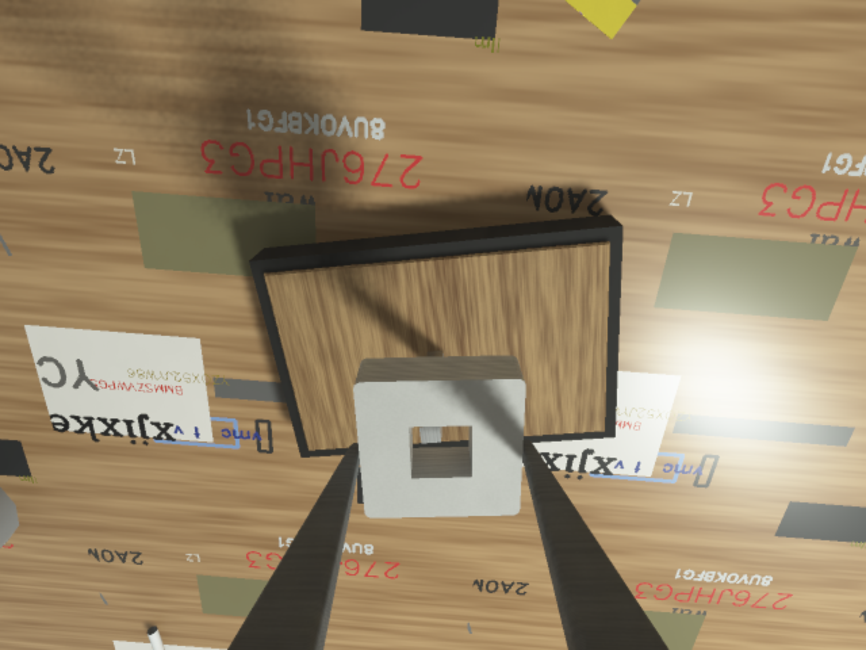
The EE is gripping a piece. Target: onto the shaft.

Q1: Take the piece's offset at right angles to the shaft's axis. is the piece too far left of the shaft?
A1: no
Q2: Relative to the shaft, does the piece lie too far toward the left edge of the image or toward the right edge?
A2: It lies too far toward the right edge.
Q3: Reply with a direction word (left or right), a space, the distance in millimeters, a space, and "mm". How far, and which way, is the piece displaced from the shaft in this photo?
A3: right 3 mm
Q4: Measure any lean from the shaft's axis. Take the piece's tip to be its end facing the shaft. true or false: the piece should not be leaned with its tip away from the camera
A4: true
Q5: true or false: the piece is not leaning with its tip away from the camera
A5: false
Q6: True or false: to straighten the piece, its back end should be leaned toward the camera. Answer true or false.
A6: false
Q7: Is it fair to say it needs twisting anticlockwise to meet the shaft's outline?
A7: Yes
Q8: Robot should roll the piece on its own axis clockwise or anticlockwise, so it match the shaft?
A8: anticlockwise
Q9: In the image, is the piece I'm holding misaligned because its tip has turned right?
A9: No
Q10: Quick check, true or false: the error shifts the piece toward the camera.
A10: True
